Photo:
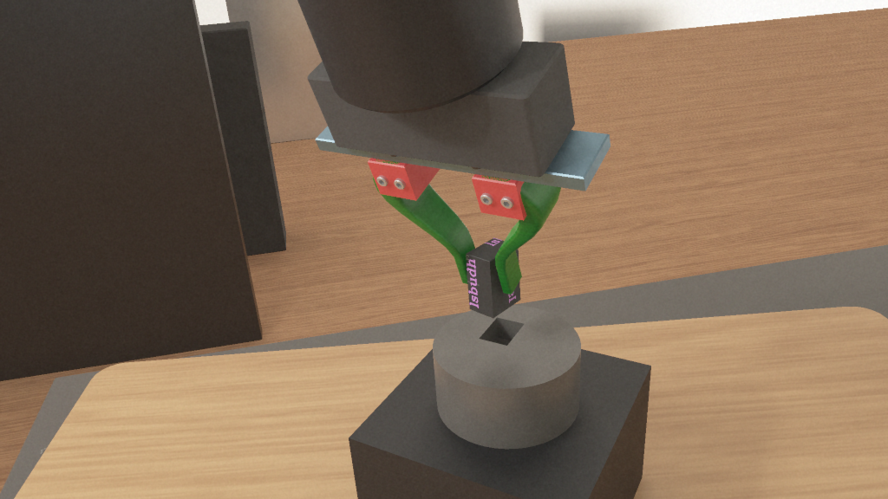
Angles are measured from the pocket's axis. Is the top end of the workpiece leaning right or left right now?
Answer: Left

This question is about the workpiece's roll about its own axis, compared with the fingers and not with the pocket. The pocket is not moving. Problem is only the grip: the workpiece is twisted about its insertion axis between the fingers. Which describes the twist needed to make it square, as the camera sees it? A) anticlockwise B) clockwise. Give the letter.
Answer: A

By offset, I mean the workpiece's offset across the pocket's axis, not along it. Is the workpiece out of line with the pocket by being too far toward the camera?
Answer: Yes

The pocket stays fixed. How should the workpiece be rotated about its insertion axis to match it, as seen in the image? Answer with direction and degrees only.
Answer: counterclockwise 14 degrees

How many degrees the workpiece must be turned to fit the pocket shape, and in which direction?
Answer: 14° counterclockwise

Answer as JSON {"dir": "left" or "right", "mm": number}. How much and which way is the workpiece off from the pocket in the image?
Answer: {"dir": "left", "mm": 3}

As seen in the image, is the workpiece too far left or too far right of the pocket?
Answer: Too far left
